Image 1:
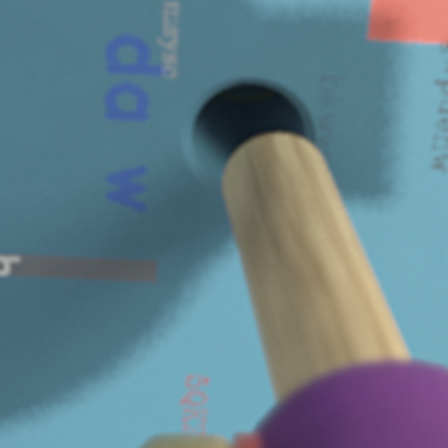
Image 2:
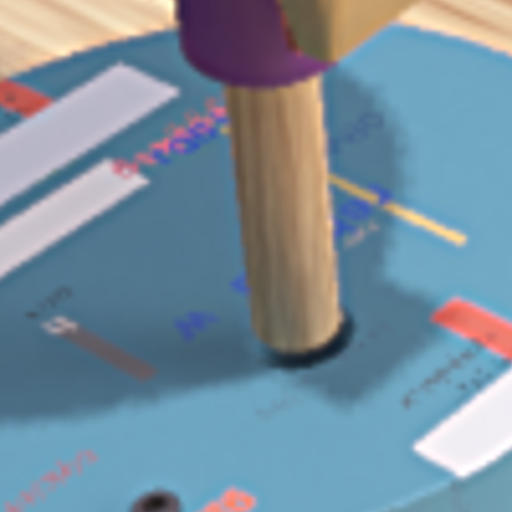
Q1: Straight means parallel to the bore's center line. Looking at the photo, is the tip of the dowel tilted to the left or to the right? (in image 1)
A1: To the left.
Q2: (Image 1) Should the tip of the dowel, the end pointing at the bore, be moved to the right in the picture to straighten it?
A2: Yes
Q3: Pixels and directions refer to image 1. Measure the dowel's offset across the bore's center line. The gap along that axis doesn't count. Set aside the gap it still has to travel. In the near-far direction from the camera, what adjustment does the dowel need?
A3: Move it nearer the camera.
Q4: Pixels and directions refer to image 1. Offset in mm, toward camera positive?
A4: -2 mm
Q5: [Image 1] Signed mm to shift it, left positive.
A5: 2 mm
